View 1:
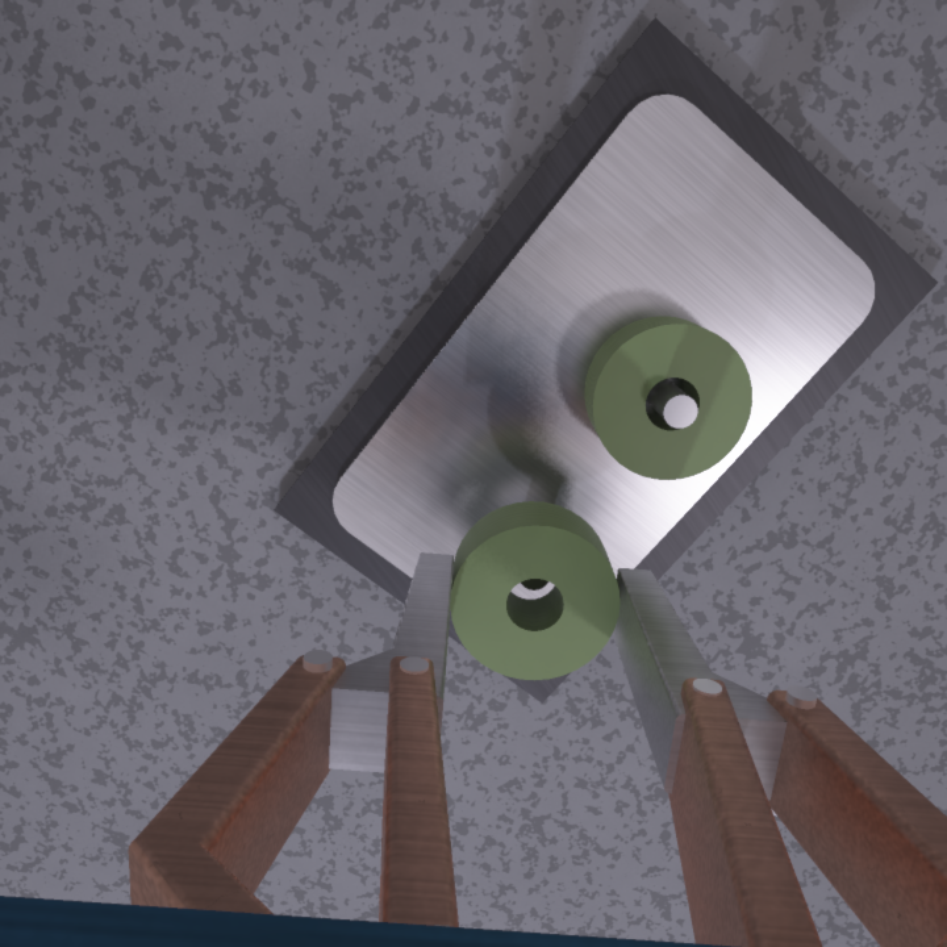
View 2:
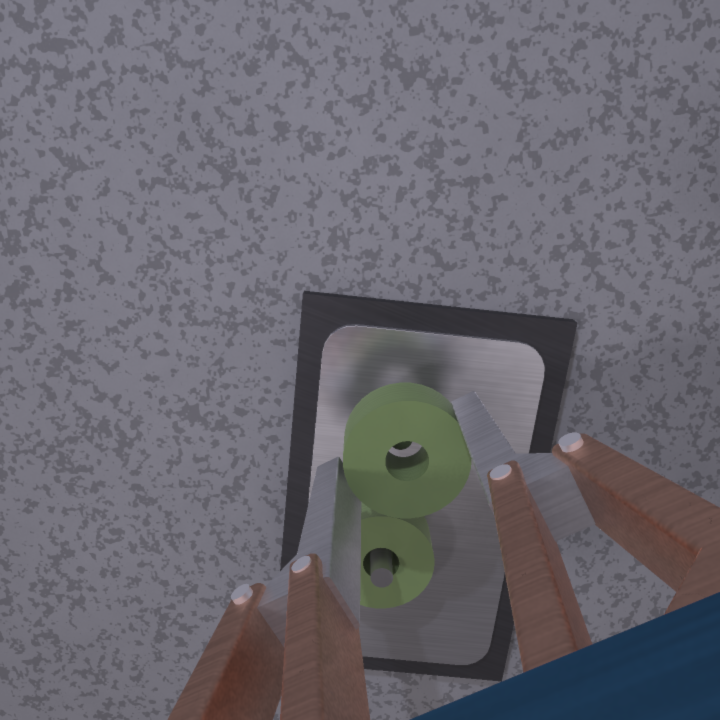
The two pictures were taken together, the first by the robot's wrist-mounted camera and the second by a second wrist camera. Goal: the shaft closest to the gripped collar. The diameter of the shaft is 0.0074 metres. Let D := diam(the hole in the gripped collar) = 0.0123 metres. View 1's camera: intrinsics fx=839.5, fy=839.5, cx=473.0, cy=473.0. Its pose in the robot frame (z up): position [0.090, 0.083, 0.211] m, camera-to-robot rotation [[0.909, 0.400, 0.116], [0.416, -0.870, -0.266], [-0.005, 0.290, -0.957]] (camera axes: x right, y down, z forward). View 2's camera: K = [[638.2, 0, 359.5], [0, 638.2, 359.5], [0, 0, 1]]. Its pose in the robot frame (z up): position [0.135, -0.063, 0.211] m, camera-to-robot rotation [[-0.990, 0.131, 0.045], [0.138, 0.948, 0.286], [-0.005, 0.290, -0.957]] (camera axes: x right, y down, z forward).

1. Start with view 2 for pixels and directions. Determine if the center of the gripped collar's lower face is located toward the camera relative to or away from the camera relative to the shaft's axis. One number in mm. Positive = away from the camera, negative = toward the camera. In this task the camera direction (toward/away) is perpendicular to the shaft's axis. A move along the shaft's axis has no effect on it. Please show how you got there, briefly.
View 2: leading end at [403, 438], shaft at [400, 438]
View 1: leading end at [530, 574], shaft at [534, 575]
Let g be the gap along the axis, d the offset away from view 2's camera, and s the offset to the right in view 2
s ≈ 0.9 mm
In view 2 it looks 0.0 mm out along the axis: 0.41 g + 0.91 d - 0.01 s = 0.0
In view 1 it looks -0.3 mm out along the axis: 0.41 g - 0.76 d - 0.5 s = -0.3
Solving: g = 0.2 mm, d = -0.1 mm
So: -0.1
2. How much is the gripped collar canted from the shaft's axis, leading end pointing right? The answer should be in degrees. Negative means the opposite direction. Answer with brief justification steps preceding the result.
Leading end at [403, 438]
10 mm back along its center line: [405, 452]
If it were straight, that would be at [405, 452]
The difference has a component of 0.1 px right
At about 3.46 px/mm, that's 0.1 / 3.46 = 0.0 mm
Its rear end leans asin(0.0 / 10) = 0° that way
So: 0
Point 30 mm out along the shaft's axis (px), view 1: [544, 637]
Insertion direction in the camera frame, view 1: [0.01, -0.29, 0.96]
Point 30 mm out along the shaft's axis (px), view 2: [407, 485]
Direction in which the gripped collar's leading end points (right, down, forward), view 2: [0.00, -0.29, 0.96]
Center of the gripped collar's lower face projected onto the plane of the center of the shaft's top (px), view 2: [403, 438]
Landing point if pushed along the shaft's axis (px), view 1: [530, 574]
